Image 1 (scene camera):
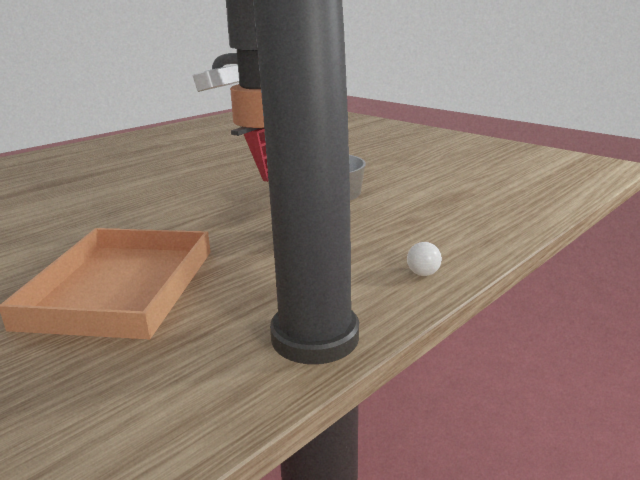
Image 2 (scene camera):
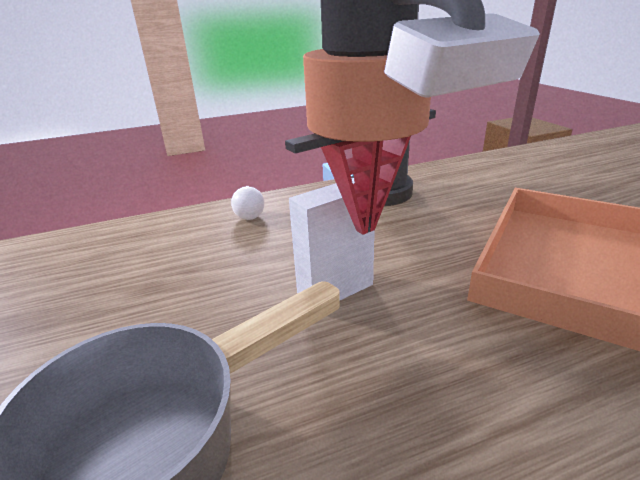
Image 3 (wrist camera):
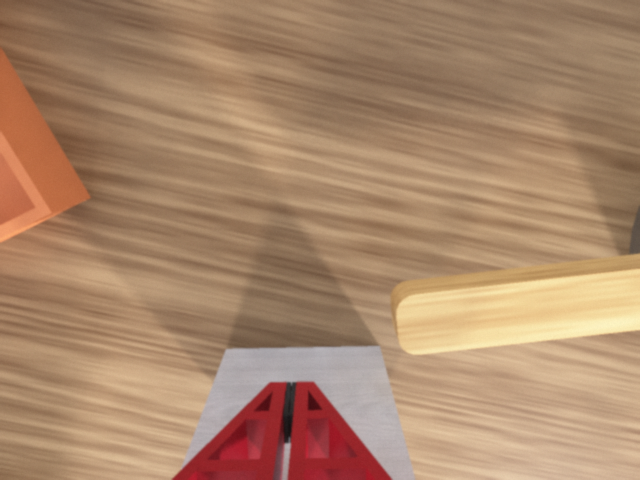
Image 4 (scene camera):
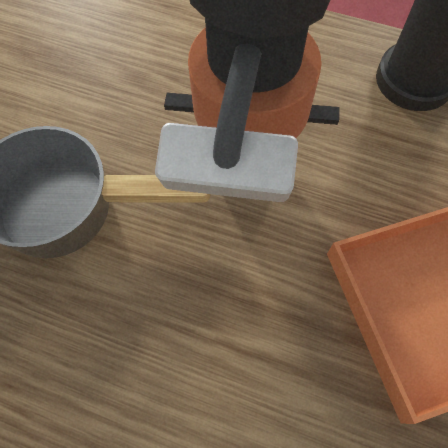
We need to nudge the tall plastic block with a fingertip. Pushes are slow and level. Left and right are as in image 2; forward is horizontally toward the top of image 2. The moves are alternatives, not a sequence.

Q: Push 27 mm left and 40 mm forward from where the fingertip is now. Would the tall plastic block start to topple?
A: Yes

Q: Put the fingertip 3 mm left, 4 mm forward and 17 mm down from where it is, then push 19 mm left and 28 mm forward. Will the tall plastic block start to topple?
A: Yes.
